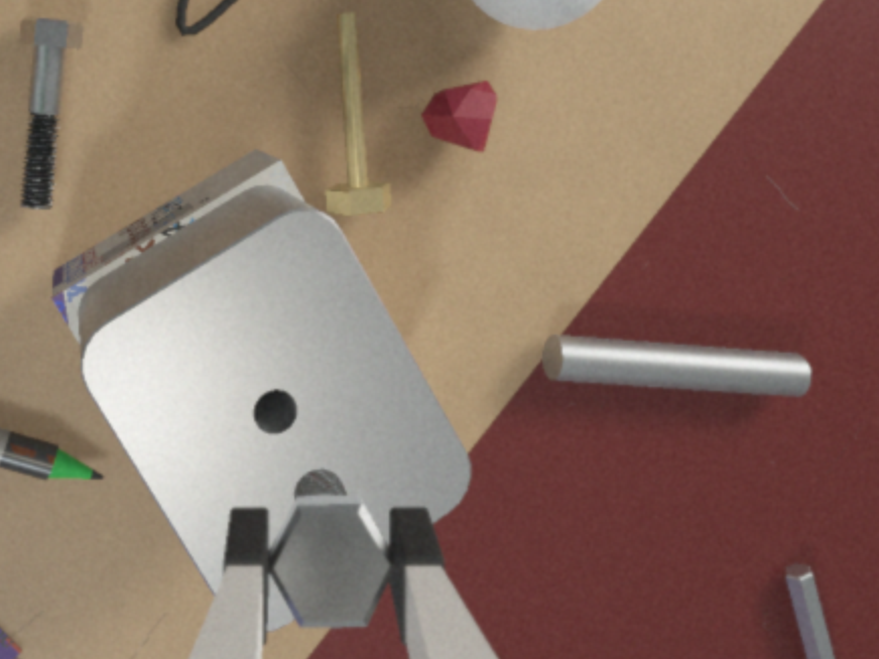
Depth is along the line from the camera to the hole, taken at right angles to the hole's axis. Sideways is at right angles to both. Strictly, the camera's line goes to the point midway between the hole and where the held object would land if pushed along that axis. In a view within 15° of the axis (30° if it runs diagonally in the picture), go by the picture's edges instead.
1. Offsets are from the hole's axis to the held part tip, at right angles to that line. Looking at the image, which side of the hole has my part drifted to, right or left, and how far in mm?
Left, 1.0 mm
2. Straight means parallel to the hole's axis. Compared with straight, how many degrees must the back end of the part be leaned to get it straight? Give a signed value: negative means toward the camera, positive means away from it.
+17.7°
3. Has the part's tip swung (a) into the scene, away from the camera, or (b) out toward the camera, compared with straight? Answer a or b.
a
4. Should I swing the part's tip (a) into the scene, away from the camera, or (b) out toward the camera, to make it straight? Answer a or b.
b
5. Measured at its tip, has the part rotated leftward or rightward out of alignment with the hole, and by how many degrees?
Rightward, 3.4°
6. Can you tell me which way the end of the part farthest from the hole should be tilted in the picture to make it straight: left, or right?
Right
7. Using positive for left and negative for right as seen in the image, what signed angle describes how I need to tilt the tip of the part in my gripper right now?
3.4°
